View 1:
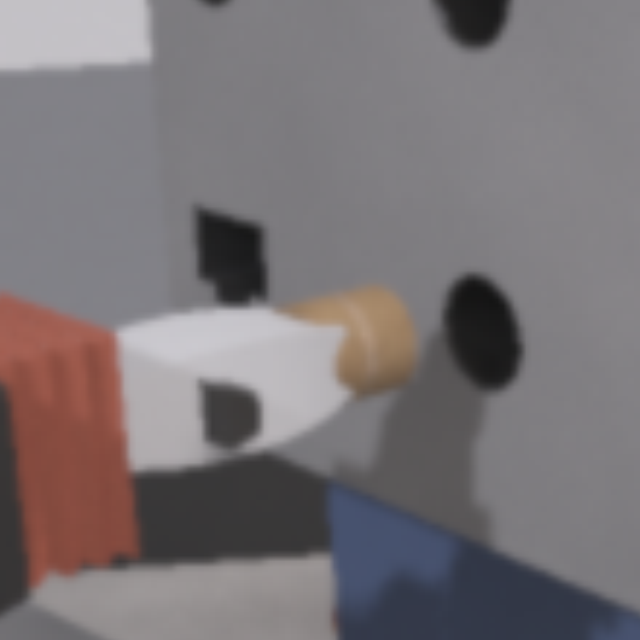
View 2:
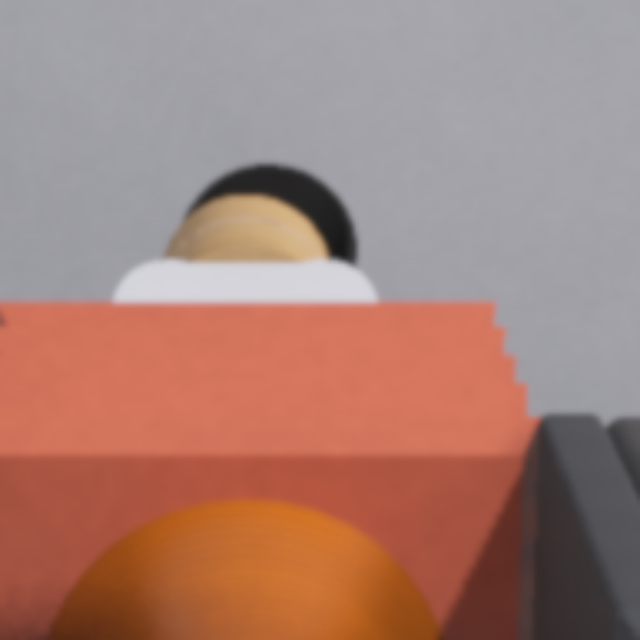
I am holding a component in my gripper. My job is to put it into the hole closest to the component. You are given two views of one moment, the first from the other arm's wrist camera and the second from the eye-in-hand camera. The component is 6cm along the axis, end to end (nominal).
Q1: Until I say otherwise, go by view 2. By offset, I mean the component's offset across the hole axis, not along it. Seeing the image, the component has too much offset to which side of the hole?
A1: The left
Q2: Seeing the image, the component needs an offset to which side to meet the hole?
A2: The right
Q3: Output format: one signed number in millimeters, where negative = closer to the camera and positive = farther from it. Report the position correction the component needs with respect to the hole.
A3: 1.7
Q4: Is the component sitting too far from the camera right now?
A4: No
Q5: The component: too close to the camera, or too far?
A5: Too close
